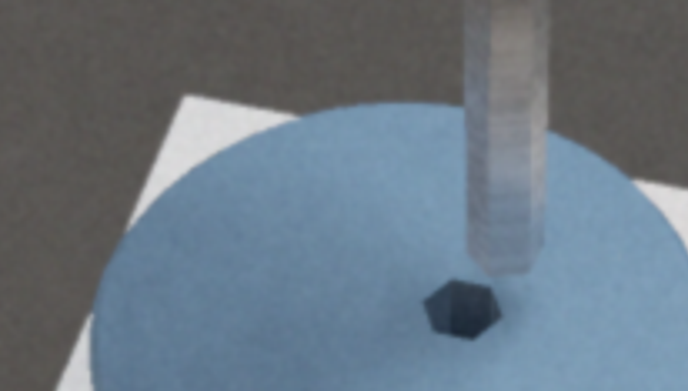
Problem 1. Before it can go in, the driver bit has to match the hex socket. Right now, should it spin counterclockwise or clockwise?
clockwise

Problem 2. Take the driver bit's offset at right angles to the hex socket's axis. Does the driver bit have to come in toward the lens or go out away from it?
in

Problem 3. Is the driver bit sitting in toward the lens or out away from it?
out

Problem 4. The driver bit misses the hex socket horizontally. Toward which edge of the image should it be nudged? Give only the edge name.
left
